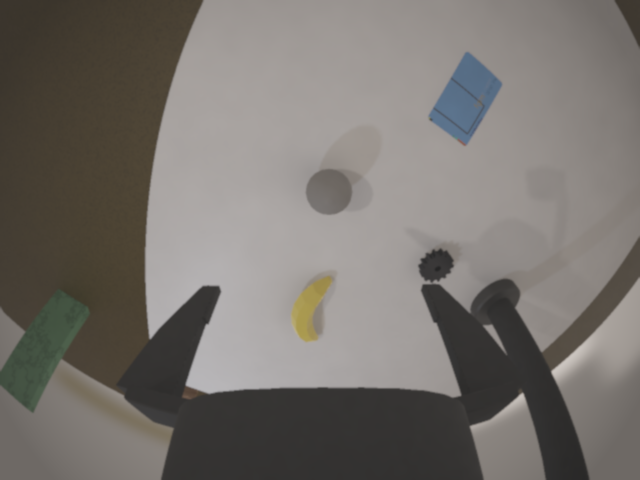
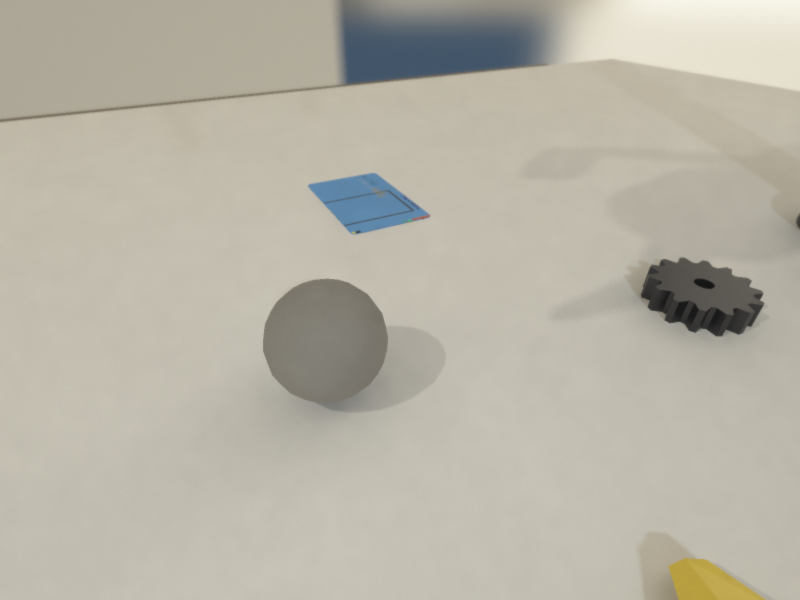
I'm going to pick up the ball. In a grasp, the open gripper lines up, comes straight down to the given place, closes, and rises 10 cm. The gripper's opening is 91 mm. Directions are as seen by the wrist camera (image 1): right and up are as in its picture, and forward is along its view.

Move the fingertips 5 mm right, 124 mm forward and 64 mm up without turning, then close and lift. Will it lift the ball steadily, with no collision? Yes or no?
Yes

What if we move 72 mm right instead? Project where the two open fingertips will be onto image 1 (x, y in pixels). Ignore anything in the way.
(381, 289) and (531, 278)

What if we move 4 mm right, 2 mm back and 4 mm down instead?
(227, 298) and (431, 296)

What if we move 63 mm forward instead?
(254, 272) and (387, 271)

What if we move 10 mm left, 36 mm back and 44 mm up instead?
(158, 175) and (435, 168)

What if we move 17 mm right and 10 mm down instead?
(258, 311) and (452, 305)

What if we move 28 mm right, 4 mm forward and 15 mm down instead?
(283, 320) and (466, 311)

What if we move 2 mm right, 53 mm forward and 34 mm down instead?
(254, 323) and (391, 322)

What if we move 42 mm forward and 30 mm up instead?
(245, 226) and (396, 225)
